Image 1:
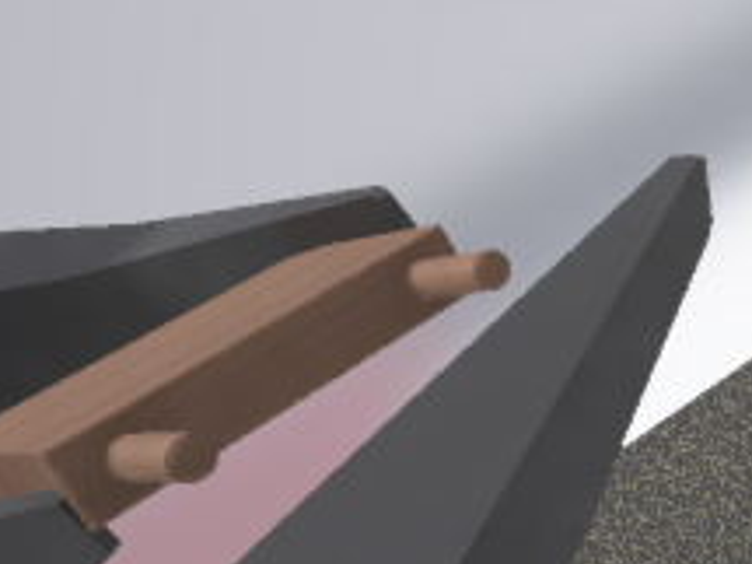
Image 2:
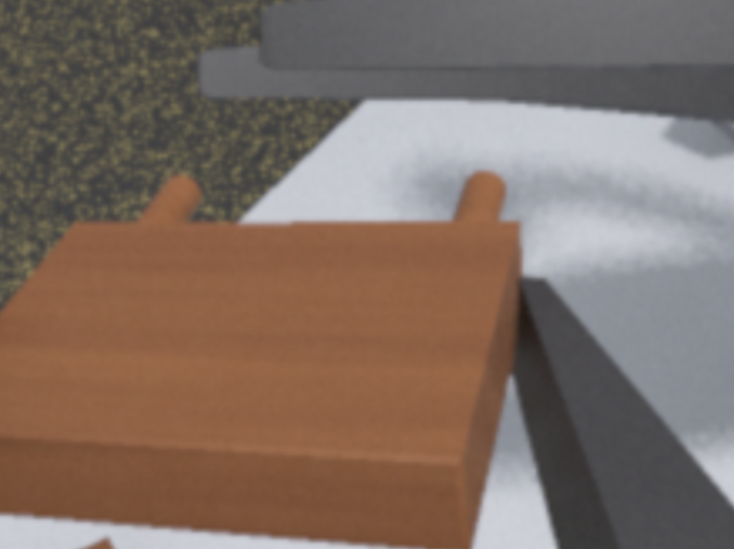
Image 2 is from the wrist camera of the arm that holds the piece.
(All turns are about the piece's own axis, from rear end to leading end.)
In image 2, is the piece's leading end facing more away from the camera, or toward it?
Away
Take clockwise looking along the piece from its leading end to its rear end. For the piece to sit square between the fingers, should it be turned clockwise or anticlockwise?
Anticlockwise
